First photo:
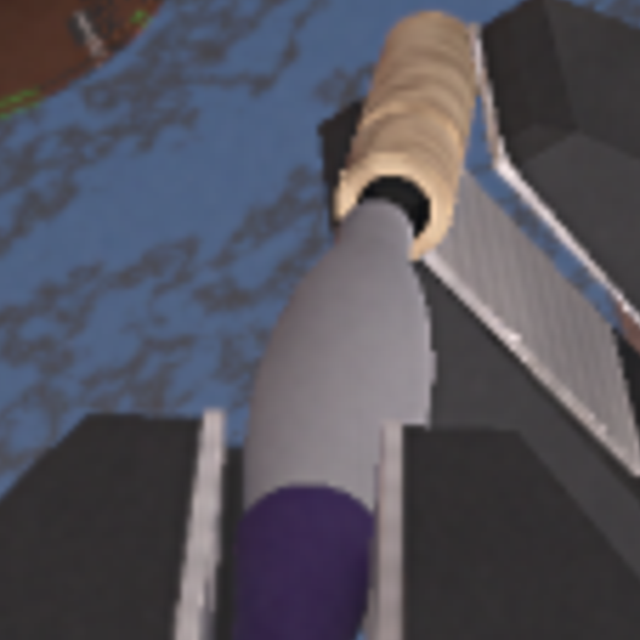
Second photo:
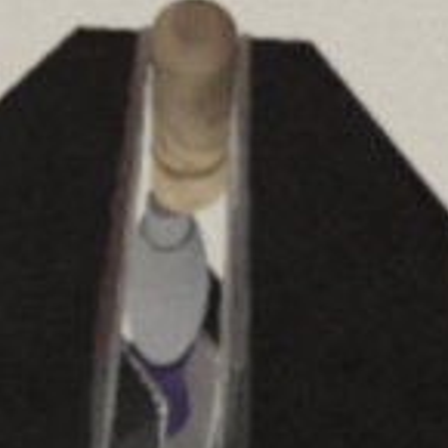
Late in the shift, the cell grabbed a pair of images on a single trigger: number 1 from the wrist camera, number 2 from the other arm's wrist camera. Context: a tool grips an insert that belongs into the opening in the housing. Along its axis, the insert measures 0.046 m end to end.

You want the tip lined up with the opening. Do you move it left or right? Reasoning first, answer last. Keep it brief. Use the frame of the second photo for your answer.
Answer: Tip at [168, 197], opening at [188, 176]
Gap along the axis ≈ 9.4 mm
Pushed straight in, it lands at [169, 147]
Its miss has a component of 20.2 px left
Scale that way ≈ 11.05 px/mm
Offset = 20.2 / 11.05 = 1.8 mm
=> right
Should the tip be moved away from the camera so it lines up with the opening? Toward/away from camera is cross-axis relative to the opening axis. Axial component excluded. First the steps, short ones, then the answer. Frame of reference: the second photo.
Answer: The second photo: tip at [168, 197], opening at [188, 176]
The first photo: tip at [375, 233], opening at [393, 209]
Let g be the gap along the axis, d the offset away from the second photo's camera, and s the offset to the right in the second photo
s ≈ -1.8 mm
In the second photo it looks 1.9 mm out along the axis: 0.46 g - 0.89 d - 0.01 s = 1.9
In the first photo it looks -0.6 mm across the axis (right is positive): -0.7 d - 0.72 s = -0.6
Solving: g = 9.3 mm, d = 2.7 mm
=> no
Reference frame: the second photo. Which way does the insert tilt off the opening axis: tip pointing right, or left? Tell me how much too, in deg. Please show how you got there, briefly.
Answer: Tip at [168, 197]
30 mm back along its center line: [163, 342]
If it were straight, that would be at [166, 332]
The difference has a component of 2.9 px left
At about 9.18 px/mm, that's 2.9 / 9.18 = 0.3 mm
Its rear end leans asin(0.3 / 30) = 1° that way, so its tip points right
=> 1 degree right
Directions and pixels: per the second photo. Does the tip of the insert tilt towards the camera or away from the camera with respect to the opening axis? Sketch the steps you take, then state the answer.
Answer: Tip at [168, 197]
30 mm back along its center line: [163, 342]
If it were straight, that would be at [166, 332]
The difference has a component of 9.8 px towards the camera
At about 9.72 px/mm, that's 9.8 / 9.72 = 1.0 mm
Its rear end leans asin(1.0 / 30) = 2° that way, so its tip points away from the camera
=> away
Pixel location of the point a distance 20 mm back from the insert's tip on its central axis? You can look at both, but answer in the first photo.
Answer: [334, 437]
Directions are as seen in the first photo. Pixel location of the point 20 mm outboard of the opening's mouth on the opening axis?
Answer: [347, 386]
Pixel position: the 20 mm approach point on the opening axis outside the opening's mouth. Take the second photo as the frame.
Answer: [185, 277]
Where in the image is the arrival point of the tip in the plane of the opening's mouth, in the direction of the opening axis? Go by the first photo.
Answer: [395, 159]
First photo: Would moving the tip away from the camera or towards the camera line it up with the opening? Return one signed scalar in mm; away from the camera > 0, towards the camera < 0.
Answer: 3.3
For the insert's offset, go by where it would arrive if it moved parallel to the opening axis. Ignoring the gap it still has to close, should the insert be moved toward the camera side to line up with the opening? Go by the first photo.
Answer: No
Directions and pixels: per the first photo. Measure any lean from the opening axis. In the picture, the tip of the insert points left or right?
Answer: left
